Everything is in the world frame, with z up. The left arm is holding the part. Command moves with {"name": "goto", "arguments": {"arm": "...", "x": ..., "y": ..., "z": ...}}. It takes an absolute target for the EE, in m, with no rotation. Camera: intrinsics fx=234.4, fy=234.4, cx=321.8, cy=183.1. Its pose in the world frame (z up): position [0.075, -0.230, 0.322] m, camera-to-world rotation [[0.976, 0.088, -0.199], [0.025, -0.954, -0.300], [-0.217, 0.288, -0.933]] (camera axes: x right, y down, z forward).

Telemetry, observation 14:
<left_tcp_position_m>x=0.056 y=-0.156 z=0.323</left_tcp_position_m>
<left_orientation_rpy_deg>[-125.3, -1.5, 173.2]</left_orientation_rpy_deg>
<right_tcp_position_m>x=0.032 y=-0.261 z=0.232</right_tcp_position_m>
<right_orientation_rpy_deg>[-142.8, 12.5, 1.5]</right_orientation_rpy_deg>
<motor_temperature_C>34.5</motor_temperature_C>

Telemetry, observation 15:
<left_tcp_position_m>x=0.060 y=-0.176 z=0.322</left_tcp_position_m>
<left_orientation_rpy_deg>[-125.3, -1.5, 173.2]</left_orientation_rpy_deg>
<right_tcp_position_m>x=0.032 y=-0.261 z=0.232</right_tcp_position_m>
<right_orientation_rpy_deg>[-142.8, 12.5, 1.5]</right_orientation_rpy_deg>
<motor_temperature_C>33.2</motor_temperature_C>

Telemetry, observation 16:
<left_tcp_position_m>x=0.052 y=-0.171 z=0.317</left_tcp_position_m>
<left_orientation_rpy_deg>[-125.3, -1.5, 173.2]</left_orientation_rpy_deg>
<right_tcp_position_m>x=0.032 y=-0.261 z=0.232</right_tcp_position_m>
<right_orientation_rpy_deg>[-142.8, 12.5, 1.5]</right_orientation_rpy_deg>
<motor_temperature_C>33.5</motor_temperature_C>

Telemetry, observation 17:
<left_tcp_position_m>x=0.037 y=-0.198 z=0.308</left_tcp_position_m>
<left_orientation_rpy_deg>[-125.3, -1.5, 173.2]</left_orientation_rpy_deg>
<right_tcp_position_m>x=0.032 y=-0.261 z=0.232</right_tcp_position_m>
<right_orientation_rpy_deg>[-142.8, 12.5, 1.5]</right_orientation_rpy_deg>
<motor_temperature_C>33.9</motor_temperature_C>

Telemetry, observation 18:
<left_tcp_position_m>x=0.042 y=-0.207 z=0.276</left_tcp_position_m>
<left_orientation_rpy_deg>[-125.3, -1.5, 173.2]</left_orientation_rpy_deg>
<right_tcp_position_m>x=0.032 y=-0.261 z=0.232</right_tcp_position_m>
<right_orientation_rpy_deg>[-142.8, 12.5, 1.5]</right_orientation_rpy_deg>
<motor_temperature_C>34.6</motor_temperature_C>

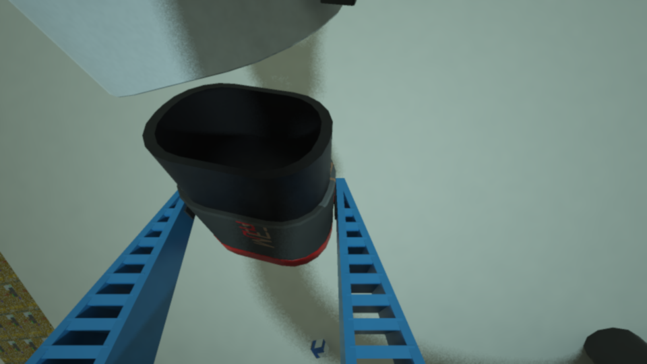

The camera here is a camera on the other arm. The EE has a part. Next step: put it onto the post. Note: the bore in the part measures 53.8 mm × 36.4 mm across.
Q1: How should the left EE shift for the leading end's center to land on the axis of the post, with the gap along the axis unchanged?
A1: {"name": "goto", "arguments": {"arm": "left", "x": 0.041, "y": -0.209, "z": 0.279}}
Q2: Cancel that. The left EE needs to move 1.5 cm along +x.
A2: {"name": "goto", "arguments": {"arm": "left", "x": 0.057, "y": -0.207, "z": 0.276}}
